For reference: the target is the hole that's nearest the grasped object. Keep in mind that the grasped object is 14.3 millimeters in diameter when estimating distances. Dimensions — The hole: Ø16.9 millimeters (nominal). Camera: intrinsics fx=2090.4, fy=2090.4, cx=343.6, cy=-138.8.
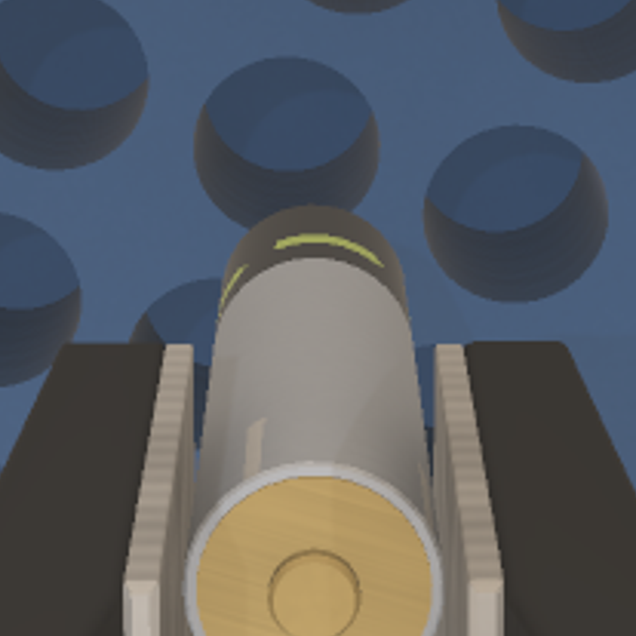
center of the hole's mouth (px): (286, 147)
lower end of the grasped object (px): (313, 292)
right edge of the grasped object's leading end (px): (404, 294)
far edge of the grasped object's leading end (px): (311, 380)
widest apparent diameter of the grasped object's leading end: 183 px
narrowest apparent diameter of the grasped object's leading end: 176 px
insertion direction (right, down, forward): [-0.01, -0.17, 0.99]
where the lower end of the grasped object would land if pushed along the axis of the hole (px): (314, 184)
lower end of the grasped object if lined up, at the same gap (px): (281, 250)
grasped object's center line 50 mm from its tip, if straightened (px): (312, 632)
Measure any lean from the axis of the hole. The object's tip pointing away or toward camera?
away
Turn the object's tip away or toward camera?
toward
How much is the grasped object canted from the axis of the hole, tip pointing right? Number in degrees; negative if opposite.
0
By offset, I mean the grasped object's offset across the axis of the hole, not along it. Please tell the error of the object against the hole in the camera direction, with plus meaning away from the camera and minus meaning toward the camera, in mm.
+3.4 mm
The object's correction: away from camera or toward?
Toward the camera.
